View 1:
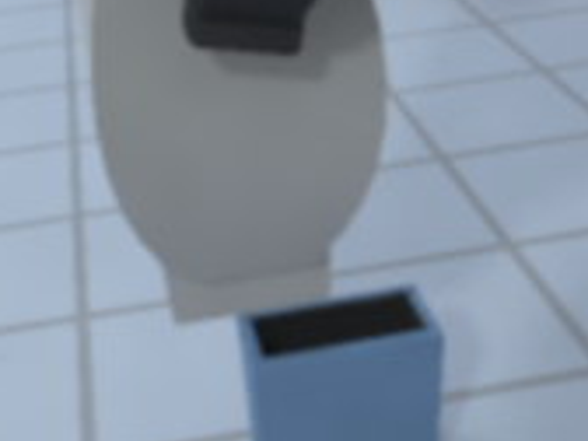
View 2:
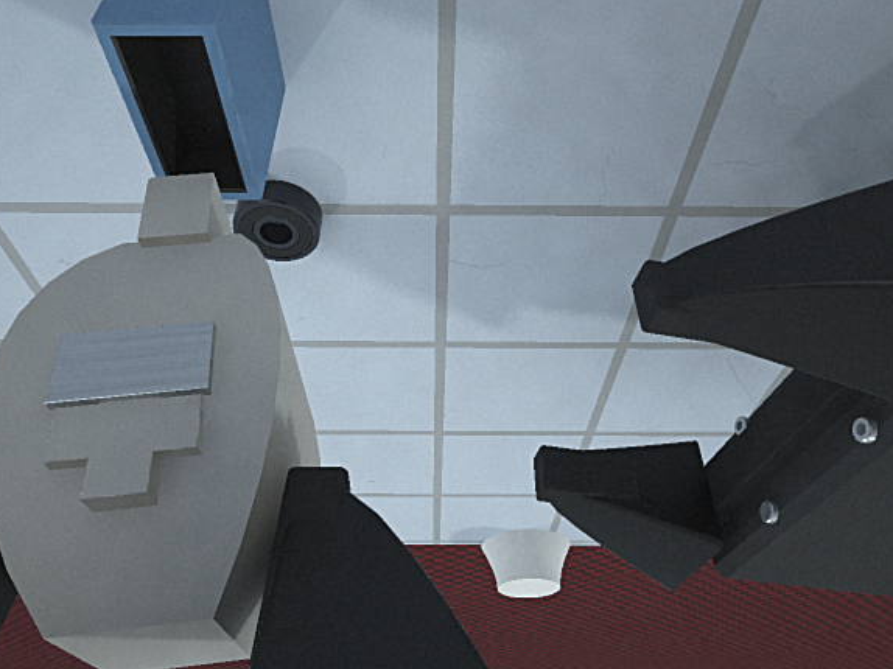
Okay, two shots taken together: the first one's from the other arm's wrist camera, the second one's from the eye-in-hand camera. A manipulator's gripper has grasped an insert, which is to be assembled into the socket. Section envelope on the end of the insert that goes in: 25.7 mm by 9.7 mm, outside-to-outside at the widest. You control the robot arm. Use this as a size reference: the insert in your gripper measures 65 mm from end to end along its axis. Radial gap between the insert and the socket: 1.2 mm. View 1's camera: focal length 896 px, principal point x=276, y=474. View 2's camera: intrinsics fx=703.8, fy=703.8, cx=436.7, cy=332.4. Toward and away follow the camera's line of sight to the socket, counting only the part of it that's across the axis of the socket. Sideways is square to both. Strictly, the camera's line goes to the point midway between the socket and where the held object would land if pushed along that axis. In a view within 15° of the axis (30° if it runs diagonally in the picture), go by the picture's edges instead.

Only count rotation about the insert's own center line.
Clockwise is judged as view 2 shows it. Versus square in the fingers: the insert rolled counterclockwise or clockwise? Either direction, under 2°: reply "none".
none
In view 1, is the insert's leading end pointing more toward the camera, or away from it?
Away
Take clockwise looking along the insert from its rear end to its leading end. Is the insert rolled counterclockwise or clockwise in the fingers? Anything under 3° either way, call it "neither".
neither
